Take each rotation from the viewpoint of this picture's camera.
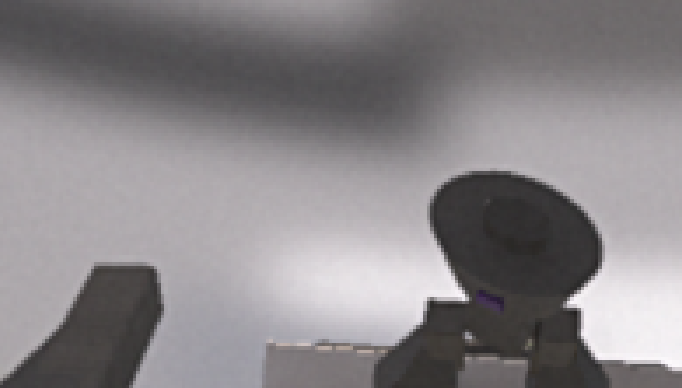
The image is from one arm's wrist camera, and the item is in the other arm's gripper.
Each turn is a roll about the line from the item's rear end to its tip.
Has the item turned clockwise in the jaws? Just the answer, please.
Yes

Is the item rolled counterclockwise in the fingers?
No
